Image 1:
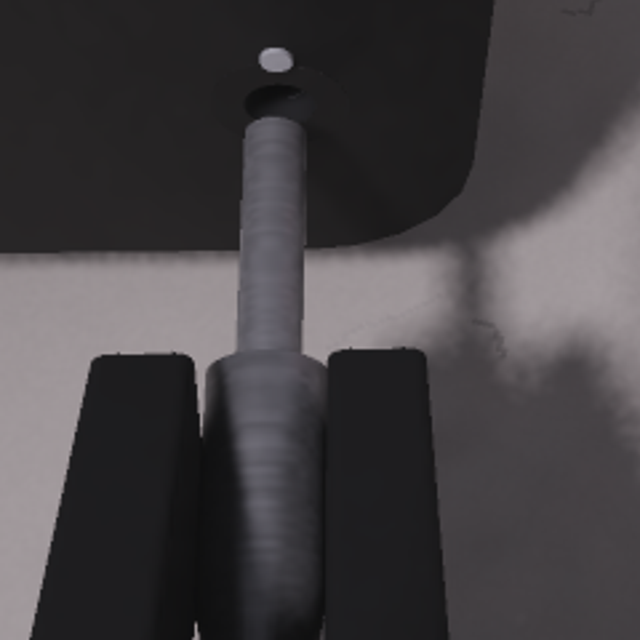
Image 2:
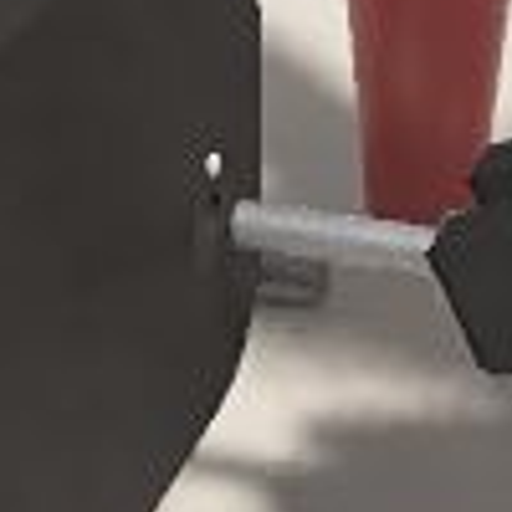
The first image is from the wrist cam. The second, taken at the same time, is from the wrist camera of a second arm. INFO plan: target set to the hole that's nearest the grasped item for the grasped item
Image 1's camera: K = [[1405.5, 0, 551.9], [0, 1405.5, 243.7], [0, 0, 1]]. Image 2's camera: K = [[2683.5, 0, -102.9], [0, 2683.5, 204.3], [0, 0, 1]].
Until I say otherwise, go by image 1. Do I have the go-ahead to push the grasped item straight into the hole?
Yes. It's lined up and straight, so slide it straight in.
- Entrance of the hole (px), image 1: (280, 105)
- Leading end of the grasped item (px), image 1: (276, 127)
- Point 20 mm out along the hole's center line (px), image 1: (275, 377)
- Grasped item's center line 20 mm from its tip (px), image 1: (267, 407)
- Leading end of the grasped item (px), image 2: (233, 222)
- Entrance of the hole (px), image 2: (211, 219)
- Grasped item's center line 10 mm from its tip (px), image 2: (348, 239)
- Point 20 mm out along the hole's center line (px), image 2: (446, 253)
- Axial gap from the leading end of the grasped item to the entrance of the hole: 2 mm
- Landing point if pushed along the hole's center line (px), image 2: (211, 219)
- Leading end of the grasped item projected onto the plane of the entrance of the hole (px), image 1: (276, 103)
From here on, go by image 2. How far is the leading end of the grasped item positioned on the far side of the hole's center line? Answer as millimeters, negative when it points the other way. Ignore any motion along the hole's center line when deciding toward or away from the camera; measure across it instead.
0
